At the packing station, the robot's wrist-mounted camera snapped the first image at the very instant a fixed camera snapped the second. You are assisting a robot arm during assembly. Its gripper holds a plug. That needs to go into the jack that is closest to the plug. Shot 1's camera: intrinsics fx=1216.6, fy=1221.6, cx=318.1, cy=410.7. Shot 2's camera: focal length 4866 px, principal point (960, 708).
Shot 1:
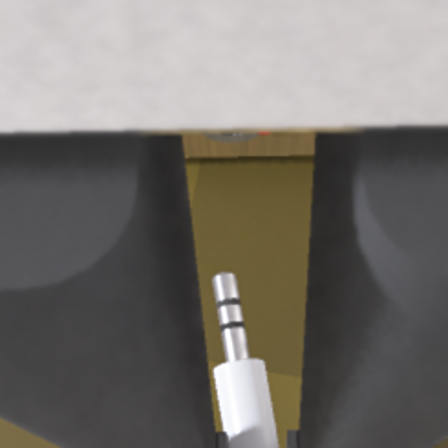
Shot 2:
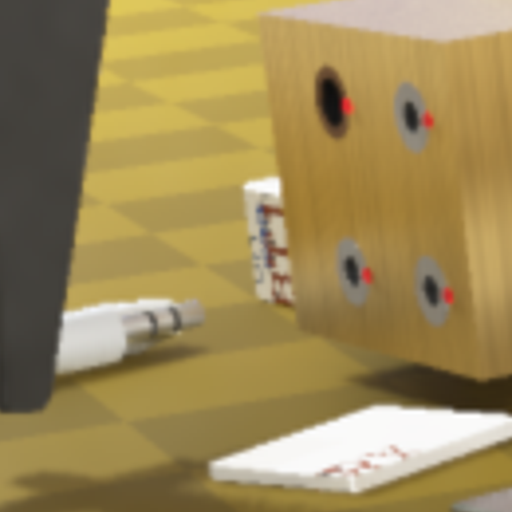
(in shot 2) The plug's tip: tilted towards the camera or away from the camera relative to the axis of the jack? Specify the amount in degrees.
8 deg away
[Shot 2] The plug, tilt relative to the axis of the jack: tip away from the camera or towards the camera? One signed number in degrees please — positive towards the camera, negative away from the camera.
-8
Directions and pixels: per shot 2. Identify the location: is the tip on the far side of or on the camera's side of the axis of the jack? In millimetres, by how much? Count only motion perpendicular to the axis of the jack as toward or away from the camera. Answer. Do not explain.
2.1 mm to the far side
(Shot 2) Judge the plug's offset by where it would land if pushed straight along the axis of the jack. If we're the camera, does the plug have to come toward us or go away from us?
toward us
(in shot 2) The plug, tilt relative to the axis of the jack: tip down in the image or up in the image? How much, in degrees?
2 deg up
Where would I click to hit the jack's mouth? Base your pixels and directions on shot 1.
(231, 129)
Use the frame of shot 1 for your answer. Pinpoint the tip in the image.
(223, 274)
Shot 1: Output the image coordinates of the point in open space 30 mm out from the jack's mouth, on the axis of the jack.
(236, 325)
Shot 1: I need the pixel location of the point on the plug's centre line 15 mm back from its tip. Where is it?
(240, 372)
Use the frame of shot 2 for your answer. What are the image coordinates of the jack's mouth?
(352, 271)
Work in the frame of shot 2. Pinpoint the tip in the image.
(200, 312)
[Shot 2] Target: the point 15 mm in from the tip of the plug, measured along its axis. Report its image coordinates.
(103, 334)
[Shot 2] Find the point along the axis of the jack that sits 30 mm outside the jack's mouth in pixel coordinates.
(146, 311)
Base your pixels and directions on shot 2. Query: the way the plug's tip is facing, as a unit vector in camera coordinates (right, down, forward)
[0.74, -0.25, 0.62]
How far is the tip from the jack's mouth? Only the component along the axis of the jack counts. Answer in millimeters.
21.7 mm
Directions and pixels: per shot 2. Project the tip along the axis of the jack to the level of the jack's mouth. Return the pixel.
(348, 283)
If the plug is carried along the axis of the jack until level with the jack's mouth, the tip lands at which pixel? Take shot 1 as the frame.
(220, 134)
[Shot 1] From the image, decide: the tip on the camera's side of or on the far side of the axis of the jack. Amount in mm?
1.8 mm to the far side
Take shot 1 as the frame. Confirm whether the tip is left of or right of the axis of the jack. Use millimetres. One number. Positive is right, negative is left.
-1.7
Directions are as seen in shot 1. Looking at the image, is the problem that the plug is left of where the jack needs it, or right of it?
It's left of it.
